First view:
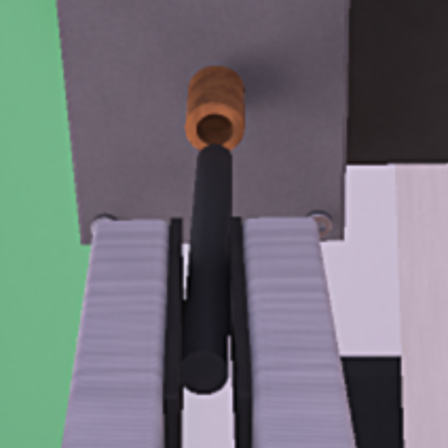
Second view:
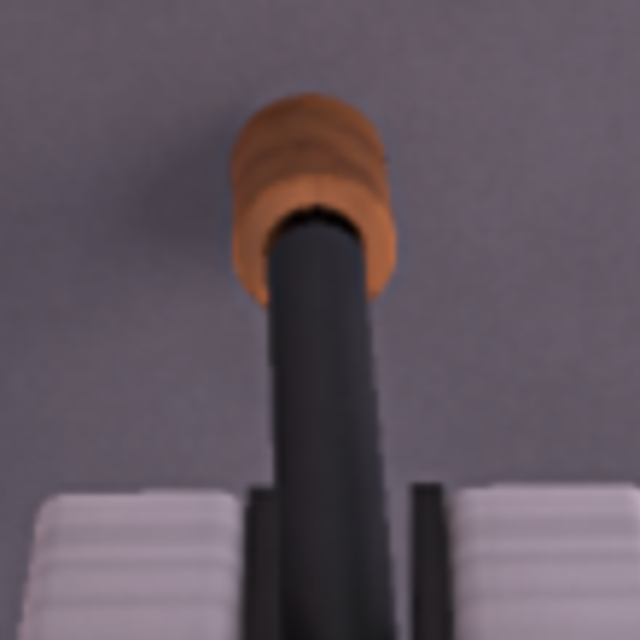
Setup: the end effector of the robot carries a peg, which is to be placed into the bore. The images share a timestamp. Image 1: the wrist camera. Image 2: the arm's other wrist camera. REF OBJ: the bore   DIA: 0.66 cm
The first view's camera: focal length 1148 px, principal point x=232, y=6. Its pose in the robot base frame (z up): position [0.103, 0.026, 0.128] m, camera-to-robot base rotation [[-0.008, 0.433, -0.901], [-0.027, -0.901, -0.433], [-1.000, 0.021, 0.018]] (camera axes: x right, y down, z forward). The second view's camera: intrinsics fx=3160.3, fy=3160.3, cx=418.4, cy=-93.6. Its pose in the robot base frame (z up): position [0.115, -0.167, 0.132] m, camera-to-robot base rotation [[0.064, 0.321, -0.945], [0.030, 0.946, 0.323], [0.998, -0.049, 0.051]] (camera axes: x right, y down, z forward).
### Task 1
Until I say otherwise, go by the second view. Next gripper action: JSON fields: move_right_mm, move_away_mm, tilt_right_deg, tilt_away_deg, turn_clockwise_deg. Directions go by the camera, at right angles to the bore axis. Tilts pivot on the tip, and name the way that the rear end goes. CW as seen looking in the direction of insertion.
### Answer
{"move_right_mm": 0.0, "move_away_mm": 2.0, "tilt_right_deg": 0, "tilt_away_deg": -9, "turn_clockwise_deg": 0}
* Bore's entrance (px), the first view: x=214, y=129
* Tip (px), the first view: x=214, y=160
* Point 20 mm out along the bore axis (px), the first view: x=212, y=196
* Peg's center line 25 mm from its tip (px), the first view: x=211, y=230
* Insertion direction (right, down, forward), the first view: [0.01, -0.43, 0.90]
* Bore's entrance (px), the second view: x=314, y=252
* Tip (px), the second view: x=315, y=267
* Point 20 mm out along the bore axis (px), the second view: x=325, y=398
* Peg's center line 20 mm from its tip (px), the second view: x=328, y=466
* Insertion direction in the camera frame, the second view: [-0.06, -0.32, 0.95]
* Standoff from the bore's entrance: 7 mm
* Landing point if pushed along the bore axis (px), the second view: x=312, y=223
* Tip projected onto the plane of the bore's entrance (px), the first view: x=215, y=139

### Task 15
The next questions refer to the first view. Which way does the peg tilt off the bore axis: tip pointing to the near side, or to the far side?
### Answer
Far side
